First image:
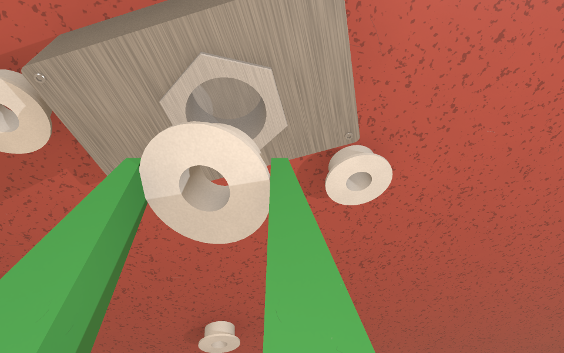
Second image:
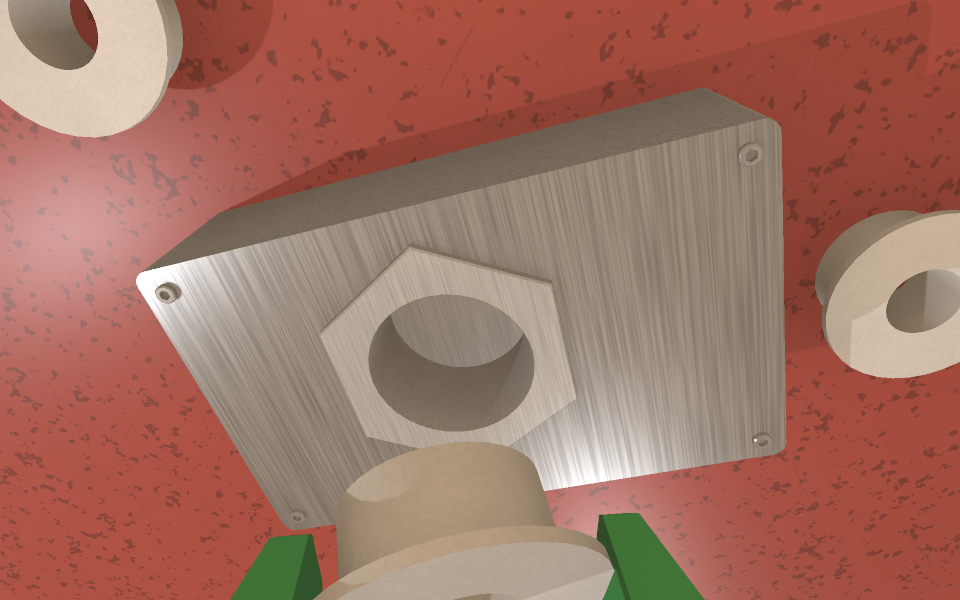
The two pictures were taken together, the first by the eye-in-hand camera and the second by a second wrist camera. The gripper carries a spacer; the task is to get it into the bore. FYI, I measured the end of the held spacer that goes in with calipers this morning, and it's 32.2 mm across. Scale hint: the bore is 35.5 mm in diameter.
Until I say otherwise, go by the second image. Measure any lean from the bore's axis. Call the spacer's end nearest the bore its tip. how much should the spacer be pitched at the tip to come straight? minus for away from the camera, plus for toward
-12°
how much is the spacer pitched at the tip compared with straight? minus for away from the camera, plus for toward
+12°
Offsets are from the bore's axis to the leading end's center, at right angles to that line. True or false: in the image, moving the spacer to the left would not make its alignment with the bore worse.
True
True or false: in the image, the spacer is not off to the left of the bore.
True
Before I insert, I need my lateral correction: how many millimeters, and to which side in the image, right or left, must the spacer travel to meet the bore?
1.3 mm, left
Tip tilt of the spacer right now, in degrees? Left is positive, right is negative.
+17°
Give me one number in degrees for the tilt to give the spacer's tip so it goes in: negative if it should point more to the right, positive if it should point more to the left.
-17°
